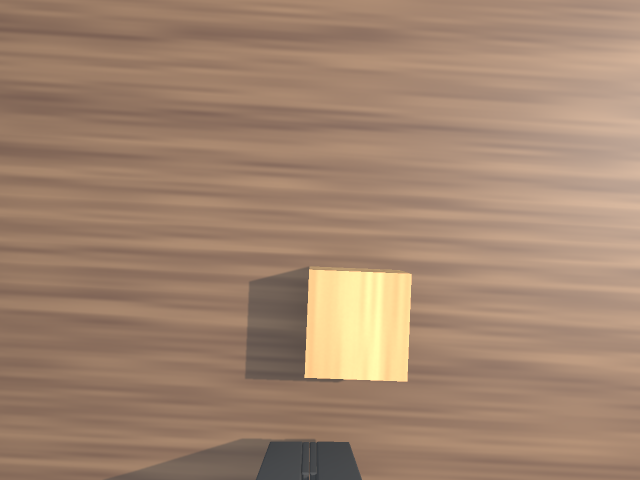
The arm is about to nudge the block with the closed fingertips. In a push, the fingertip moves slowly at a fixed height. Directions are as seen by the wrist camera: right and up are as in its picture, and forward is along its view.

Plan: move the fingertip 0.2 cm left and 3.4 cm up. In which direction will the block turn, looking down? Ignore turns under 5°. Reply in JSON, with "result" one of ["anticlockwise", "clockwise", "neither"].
{"result": "clockwise"}

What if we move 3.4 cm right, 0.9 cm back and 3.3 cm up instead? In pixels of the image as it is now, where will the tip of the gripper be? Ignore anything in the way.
(433, 354)

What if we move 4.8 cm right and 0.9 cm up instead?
(476, 429)

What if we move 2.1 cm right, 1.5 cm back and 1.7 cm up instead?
(389, 420)
